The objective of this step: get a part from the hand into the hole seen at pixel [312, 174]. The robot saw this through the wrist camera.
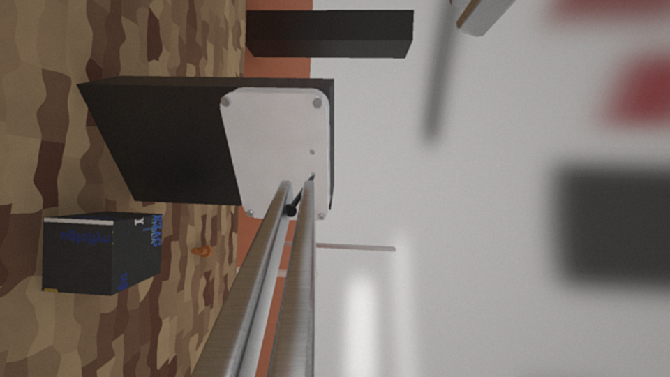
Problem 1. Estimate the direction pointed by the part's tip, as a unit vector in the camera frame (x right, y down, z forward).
[0.20, -0.45, 0.87]
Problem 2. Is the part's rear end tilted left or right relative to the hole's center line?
Left
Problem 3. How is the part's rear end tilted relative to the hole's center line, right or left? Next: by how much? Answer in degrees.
Left, 9°
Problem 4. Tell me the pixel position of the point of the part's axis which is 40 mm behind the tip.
(290,209)
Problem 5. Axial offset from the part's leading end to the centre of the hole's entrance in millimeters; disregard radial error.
23.1 mm
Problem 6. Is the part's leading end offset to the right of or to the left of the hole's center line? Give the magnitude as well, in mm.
Right, 0.9 mm
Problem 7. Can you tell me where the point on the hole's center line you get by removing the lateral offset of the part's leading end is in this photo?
(307,192)
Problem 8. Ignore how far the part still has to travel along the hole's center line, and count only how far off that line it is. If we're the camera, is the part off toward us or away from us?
toward us
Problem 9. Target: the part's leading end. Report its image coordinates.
(314,175)
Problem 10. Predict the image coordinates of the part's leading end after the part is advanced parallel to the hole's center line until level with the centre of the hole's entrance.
(318,158)
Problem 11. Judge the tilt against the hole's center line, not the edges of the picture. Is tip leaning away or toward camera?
away
